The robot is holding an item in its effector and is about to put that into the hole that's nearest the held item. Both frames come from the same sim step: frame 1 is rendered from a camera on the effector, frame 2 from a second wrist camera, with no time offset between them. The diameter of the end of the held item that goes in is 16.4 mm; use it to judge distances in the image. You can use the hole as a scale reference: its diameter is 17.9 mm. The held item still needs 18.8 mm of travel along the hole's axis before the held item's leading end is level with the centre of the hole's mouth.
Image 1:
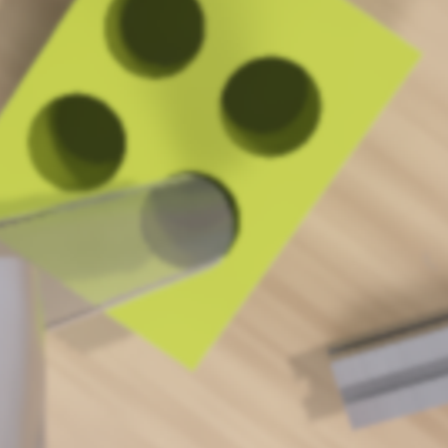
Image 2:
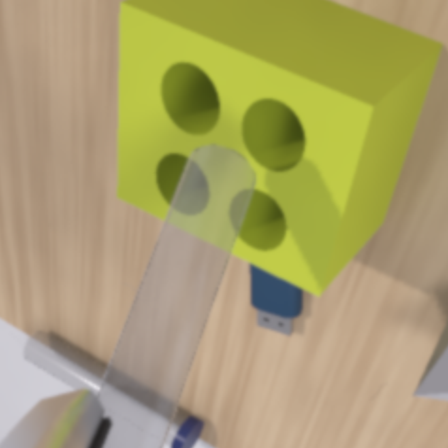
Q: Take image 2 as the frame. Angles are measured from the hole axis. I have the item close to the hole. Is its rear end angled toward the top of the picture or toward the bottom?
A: Bottom
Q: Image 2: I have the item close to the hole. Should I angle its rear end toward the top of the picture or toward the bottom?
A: Top
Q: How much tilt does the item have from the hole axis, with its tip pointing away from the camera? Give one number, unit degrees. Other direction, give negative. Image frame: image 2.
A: -9
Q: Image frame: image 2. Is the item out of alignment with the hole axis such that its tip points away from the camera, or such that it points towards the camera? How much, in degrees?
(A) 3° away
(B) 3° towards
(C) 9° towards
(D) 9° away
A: C
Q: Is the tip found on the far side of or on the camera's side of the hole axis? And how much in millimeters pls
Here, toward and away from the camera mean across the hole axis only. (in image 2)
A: 2.5 mm to the far side
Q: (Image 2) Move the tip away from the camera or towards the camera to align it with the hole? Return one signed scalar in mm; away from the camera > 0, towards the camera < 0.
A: -2.5
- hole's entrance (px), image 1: (190, 220)
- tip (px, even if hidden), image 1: (190, 223)
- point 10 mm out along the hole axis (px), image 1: (189, 230)
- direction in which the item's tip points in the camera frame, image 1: [0.54, -0.15, 0.83]
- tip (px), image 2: (223, 168)
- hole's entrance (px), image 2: (273, 136)
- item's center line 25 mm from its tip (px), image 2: (190, 257)
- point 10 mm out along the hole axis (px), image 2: (252, 152)
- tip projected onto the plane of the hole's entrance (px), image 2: (263, 136)
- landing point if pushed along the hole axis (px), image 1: (193, 204)
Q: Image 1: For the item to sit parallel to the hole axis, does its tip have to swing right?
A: no
